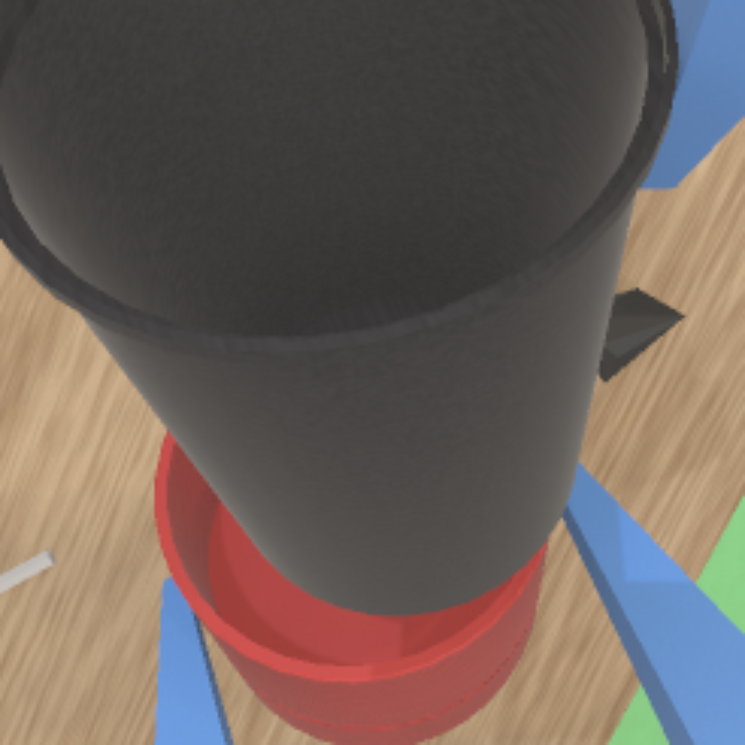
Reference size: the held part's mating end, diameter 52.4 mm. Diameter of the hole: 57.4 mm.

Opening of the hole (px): [355, 469]
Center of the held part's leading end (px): [402, 441]
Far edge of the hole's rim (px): [331, 308]
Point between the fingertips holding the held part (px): [330, 170]
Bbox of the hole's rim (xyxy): [168, 305, 544, 666]
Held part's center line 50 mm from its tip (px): [362, 253]
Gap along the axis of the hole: 4.0 mm
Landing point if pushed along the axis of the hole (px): [404, 451]
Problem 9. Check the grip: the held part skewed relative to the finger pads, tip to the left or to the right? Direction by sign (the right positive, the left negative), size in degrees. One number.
4.9
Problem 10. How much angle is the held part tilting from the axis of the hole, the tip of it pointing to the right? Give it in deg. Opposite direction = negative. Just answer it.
2.2
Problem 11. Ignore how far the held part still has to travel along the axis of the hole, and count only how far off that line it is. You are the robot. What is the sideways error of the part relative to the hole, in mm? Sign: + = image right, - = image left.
+7.7 mm
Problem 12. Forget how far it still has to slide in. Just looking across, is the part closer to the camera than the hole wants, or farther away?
farther away
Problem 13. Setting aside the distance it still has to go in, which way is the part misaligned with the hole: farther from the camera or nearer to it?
Farther
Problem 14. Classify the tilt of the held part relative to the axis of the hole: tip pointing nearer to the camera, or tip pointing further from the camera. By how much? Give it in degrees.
Nearer, 2.8 degrees
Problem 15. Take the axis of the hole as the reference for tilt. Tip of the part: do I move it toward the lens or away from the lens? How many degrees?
Away from the lens, 2.8°
